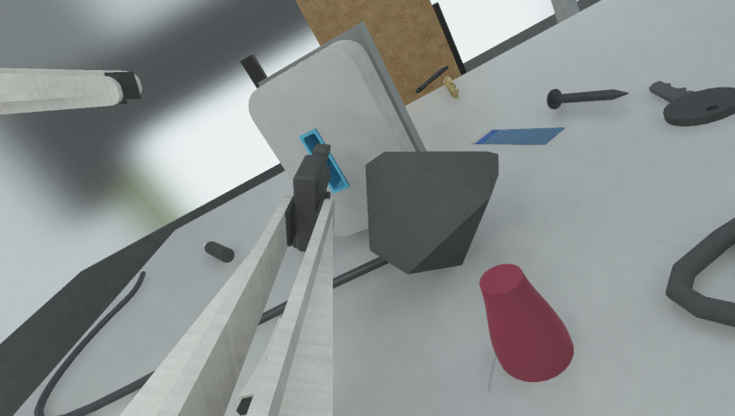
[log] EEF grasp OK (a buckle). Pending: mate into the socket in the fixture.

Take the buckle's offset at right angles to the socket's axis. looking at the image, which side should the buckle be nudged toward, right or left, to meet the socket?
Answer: left
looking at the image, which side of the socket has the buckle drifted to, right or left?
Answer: right
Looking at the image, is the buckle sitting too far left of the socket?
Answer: No
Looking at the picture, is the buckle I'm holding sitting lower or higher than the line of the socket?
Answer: higher
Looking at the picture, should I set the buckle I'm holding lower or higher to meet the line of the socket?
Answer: lower
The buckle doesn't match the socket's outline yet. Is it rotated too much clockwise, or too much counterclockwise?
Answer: It's rotated too much clockwise.
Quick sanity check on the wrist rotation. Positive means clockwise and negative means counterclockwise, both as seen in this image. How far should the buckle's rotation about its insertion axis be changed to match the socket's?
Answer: -31.2°
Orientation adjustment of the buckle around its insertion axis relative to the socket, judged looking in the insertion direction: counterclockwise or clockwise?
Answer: counterclockwise
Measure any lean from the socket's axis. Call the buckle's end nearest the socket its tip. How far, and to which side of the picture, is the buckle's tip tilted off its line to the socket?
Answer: 6.1° to the left
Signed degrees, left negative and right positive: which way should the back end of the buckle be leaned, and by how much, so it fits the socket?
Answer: -6.1°
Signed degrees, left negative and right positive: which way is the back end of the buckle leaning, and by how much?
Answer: +6.1°
